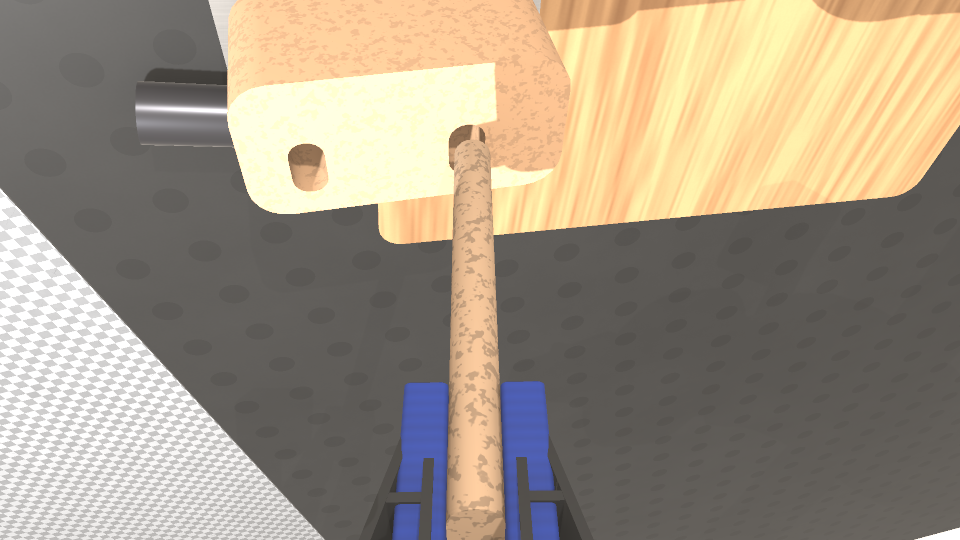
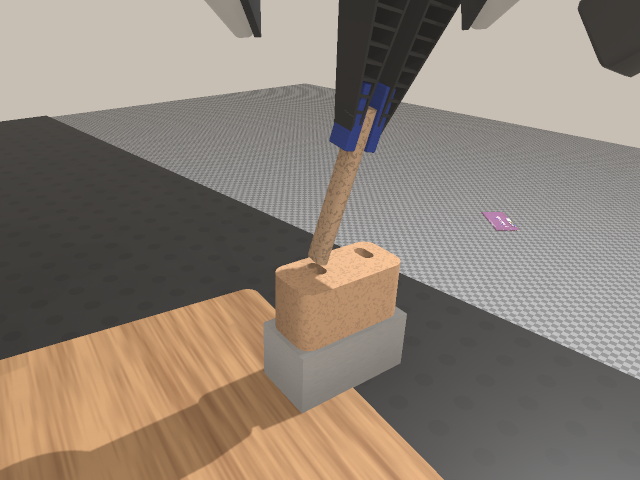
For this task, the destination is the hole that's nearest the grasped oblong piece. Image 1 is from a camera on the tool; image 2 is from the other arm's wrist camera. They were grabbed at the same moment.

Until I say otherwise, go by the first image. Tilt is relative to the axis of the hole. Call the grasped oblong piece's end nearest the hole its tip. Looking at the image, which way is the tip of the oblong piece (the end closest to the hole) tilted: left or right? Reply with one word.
right
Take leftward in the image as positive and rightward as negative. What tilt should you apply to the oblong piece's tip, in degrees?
9°
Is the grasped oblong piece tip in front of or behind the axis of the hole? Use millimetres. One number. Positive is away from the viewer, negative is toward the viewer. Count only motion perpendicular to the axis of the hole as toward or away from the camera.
-0.8
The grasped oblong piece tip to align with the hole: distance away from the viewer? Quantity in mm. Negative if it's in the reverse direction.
+0.8
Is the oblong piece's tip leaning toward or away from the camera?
It's leaning away from the camera.
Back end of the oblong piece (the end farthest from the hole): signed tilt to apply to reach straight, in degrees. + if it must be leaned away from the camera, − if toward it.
10°
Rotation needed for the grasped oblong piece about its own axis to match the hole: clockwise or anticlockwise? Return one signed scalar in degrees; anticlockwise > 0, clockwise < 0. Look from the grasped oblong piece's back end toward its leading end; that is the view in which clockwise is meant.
-1
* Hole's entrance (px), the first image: [466, 149]
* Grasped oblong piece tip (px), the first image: [472, 166]
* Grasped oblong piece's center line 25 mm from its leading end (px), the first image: [473, 228]
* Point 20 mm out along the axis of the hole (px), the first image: [482, 203]
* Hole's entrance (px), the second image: [316, 268]
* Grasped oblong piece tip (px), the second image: [317, 259]
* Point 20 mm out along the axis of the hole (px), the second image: [317, 240]
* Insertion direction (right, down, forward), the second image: [-0.03, 0.90, 0.44]
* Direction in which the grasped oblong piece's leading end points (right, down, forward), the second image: [-0.27, 0.87, 0.42]
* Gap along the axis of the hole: 7.4 mm
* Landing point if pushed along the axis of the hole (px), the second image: [317, 269]
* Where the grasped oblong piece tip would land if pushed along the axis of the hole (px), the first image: [466, 147]
